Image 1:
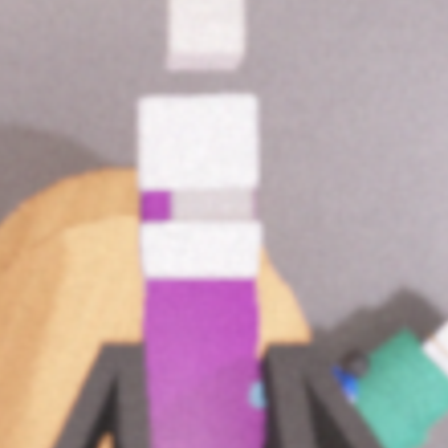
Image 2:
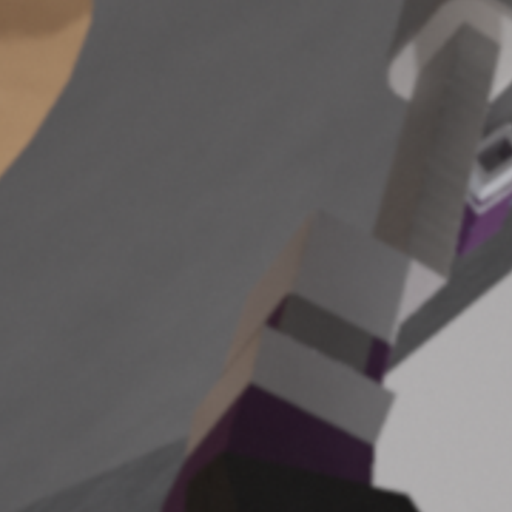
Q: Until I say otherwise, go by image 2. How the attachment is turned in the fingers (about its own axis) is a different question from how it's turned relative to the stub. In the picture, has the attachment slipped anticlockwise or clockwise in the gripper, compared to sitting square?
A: anticlockwise
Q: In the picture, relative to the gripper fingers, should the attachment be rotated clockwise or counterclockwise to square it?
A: It should be rotated clockwise.
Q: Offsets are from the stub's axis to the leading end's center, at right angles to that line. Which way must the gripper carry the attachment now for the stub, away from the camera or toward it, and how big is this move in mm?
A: Away from the camera, 3 mm.
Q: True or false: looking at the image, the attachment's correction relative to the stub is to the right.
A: True
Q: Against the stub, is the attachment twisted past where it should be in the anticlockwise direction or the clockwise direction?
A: anticlockwise
